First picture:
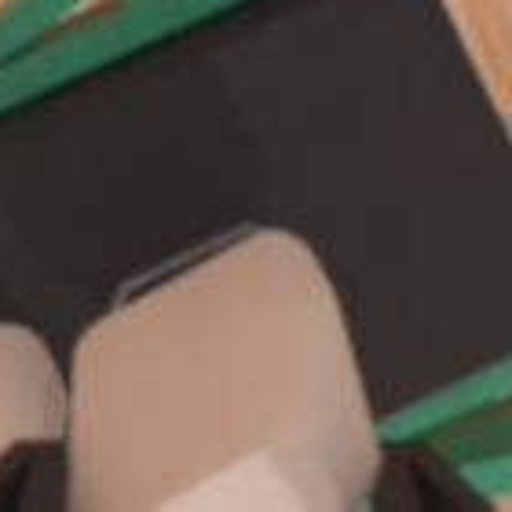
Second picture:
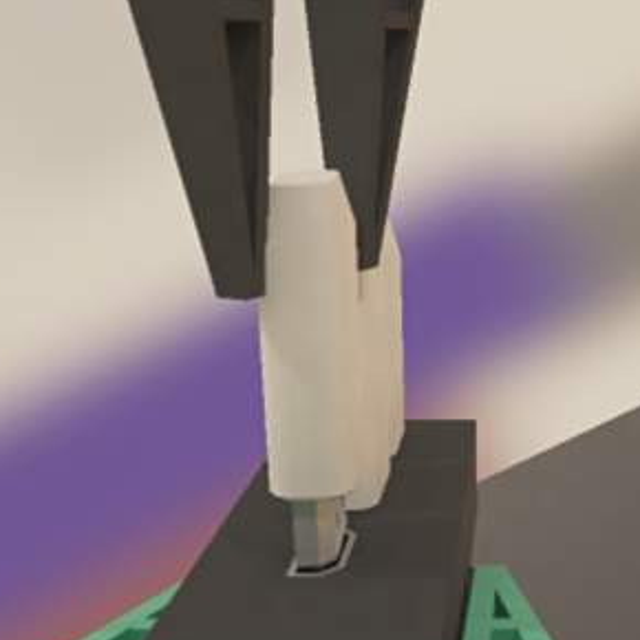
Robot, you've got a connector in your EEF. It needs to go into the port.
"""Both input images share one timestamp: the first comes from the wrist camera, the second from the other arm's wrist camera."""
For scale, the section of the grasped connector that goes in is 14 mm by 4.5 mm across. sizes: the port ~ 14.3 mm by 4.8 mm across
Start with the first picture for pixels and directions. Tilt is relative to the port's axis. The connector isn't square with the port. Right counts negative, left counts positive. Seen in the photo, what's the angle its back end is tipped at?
-2°

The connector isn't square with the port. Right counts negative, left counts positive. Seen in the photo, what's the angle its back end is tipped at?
-2°

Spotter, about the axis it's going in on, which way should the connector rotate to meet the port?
Clockwise
